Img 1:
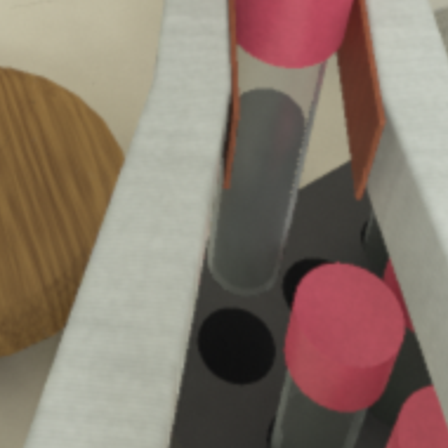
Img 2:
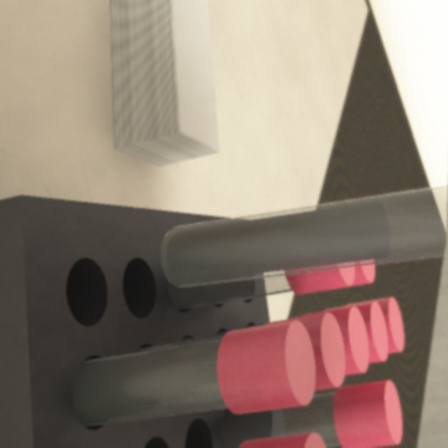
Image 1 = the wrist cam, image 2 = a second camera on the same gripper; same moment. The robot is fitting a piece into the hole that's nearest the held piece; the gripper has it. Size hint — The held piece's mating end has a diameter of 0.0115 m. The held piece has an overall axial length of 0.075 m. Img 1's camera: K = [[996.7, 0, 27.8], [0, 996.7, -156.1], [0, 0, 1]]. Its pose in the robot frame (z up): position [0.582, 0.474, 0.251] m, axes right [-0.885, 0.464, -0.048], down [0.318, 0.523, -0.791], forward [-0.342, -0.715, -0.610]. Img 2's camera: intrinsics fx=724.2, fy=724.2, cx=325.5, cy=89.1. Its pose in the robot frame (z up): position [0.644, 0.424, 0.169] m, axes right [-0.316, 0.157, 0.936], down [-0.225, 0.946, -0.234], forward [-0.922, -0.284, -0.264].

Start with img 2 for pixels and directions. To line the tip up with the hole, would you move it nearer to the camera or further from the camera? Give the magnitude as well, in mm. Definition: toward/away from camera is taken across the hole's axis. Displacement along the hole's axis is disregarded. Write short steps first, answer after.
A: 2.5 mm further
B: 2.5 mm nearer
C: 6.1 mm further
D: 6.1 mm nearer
Img 2: tip at [175, 257], hole at [87, 291]
Img 1: tip at [242, 263], hole at [236, 344]
Let g be the gap along the axis, d the offset away from img 2's camera, and s the offset downward in img 2
s ≈ -3.3 mm
In img 2 it looks 16.4 mm out along the axis: 0.81 g + 0.58 d + 0.01 s = 16.4
In img 1 it looks -1.0 mm across the axis (right is positive): 0.63 d + 0.78 s = -1.0
Solving: g = 18.5 mm, d = 2.5 mm
=> B

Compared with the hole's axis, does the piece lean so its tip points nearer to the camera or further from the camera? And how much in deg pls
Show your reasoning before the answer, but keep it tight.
If it were straight, the piece would be seen about 61° from end-on
It's seen about 58° from end-on
Its rear end leans 61 - 58 = 3° nearer to the camera, so its tip points further from the camera
=> further, 3 degrees

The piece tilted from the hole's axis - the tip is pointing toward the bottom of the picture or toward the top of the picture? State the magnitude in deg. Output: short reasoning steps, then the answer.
Tip at [175, 257]
30 mm back along its center line: [321, 237]
If it were straight, that would be at [322, 228]
The difference has a component of 8.7 px toward the bottom of the picture
At about 5.69 px/mm, that's 8.7 / 5.69 = 1.5 mm
Its rear end leans asin(1.5 / 30) = 3° that way, so its tip points toward the top of the picture
=> up, 3 degrees
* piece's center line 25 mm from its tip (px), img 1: [256, 182]
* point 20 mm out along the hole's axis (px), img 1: [246, 283]
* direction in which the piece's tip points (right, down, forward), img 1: [0.06, 0.75, 0.66]
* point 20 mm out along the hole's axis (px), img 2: [178, 274]
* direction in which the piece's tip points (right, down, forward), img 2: [-0.93, 0.19, 0.32]
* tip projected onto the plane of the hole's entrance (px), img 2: [93, 273]
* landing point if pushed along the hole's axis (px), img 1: [233, 321]

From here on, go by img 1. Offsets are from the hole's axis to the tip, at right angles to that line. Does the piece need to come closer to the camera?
Yes.

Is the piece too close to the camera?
No.
